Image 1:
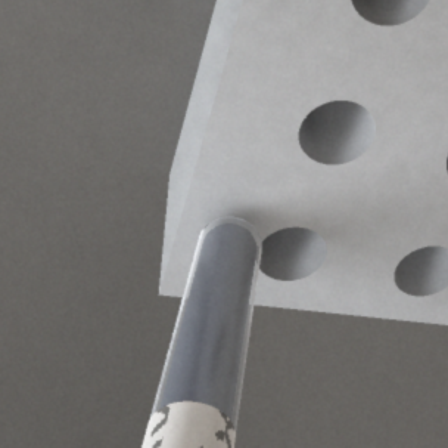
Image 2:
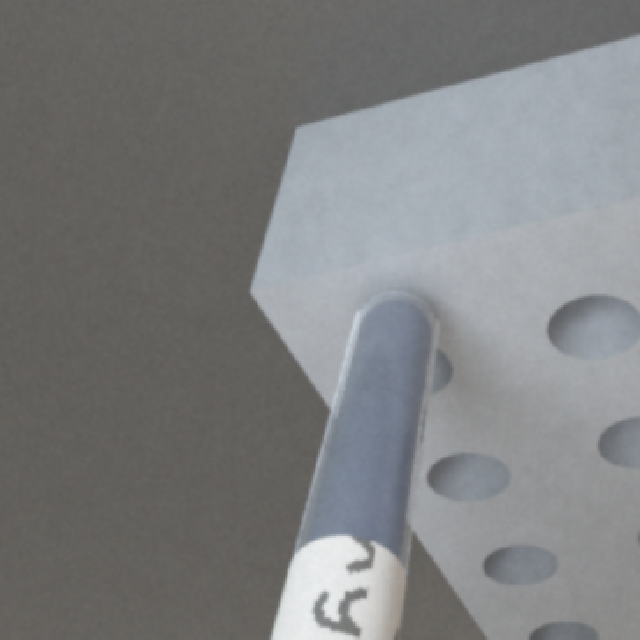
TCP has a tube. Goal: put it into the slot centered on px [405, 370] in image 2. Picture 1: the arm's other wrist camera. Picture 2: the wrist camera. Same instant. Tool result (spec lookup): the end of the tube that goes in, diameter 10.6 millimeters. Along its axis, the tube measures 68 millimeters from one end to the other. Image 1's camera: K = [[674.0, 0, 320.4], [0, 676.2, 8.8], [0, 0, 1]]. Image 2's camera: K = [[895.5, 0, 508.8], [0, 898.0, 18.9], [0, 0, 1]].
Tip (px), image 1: [231, 239]
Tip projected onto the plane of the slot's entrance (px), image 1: [231, 230]
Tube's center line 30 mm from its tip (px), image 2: [355, 540]
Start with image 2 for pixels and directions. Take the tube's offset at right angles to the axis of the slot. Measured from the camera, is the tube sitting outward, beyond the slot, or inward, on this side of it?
Inward
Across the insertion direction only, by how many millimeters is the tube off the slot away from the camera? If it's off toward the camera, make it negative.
-12.3 mm
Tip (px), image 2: [397, 321]
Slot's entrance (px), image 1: [291, 254]
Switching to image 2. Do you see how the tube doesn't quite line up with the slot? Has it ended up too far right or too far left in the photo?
It's ended up too far left.
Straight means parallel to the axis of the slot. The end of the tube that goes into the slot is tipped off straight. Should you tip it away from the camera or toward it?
toward
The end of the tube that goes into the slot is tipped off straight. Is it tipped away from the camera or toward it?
away
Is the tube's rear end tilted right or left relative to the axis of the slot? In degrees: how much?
Left, 4°
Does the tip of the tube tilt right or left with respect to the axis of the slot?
Right
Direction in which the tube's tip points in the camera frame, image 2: [0.02, -0.38, 0.92]
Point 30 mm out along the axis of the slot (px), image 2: [384, 612]
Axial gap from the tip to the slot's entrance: 2.1 mm
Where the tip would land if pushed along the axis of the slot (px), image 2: [399, 308]
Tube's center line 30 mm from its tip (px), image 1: [197, 404]
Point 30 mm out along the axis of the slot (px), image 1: [313, 419]
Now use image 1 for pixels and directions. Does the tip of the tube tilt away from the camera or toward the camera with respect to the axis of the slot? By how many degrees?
Away, 4°
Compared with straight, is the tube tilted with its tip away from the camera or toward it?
It's tilted with its tip away from the camera.
